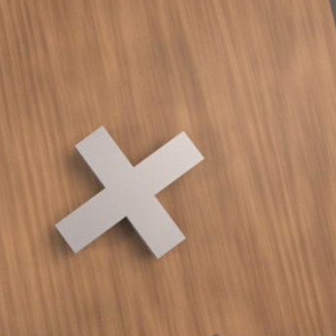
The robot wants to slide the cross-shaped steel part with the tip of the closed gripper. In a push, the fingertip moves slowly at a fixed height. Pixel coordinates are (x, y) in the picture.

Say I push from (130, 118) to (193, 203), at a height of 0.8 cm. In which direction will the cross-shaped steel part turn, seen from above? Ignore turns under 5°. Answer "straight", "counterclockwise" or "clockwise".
clockwise
